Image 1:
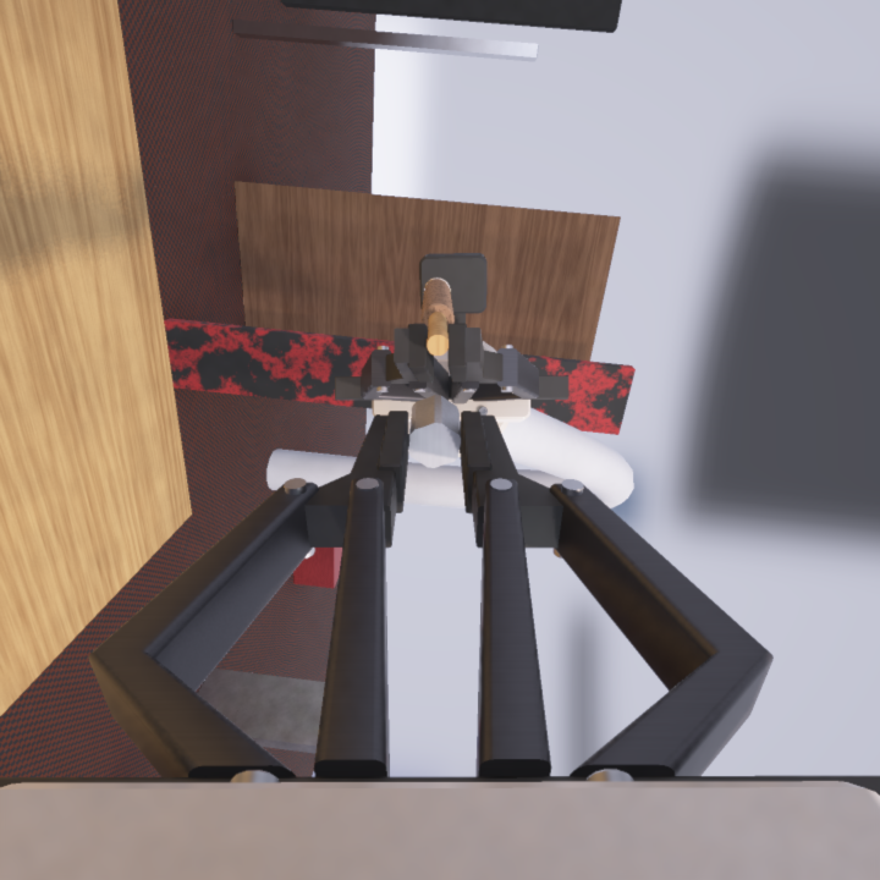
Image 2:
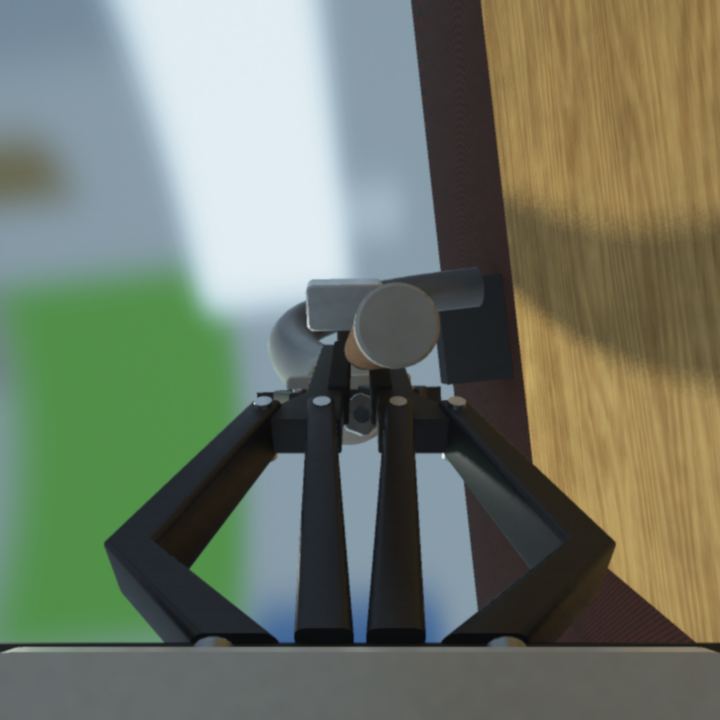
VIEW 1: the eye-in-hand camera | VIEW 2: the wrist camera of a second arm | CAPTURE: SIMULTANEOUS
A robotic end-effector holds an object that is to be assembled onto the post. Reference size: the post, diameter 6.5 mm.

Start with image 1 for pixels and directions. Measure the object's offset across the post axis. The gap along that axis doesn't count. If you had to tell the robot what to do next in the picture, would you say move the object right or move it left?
I'd say move it right.
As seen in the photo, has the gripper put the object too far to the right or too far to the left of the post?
It has put it too far to the left.
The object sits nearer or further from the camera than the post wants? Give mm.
Further, 22.5 mm.
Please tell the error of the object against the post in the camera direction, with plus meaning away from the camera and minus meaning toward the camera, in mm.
+22.5 mm
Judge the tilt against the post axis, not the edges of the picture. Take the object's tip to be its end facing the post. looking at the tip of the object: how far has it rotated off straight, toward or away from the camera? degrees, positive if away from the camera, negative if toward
-9°
